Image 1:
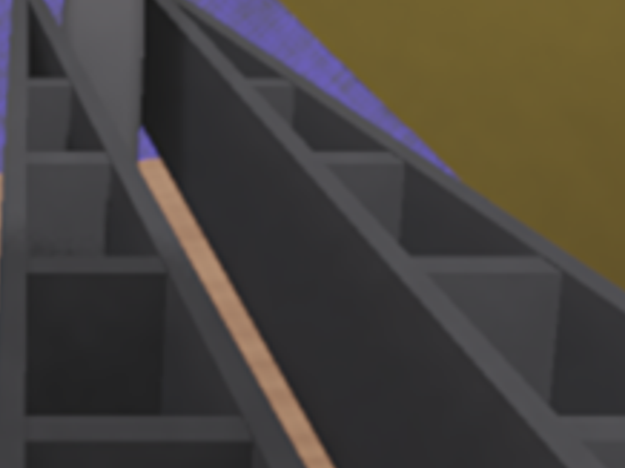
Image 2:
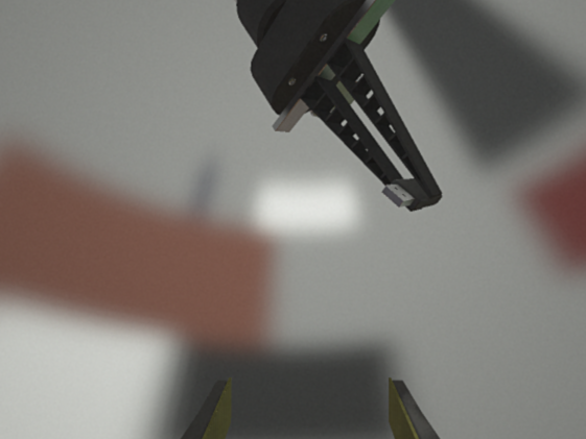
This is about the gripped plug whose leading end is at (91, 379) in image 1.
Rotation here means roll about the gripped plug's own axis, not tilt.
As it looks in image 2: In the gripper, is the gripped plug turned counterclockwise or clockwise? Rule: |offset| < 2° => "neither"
counterclockwise
